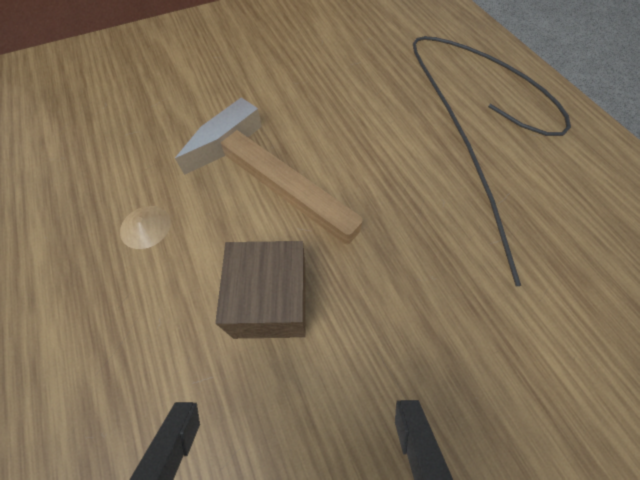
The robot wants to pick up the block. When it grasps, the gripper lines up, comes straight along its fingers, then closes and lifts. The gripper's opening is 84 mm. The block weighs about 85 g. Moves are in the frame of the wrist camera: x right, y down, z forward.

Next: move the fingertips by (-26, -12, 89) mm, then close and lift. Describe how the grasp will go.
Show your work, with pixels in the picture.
Open fingertips: (208, 329) and (329, 328)
Their height above the table: 18 mm
Way in: clear.
The fingers overlap it by 10 mm from their tips.
Width at the pads: 52 mm
Once gripped, the pads press on it head-on.
Weight: about 85 g
Center of mass: (266, 291)
The pads can hold that.
Answer: It's held firmly, and lifts cleanly.

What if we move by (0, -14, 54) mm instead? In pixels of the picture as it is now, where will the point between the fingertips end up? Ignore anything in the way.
(303, 341)

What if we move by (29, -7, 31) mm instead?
(356, 367)

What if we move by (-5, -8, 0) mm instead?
(286, 393)

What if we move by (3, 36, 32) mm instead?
(307, 450)

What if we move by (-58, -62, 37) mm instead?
(194, 261)

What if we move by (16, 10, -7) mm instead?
(334, 445)

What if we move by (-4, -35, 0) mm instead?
(288, 330)
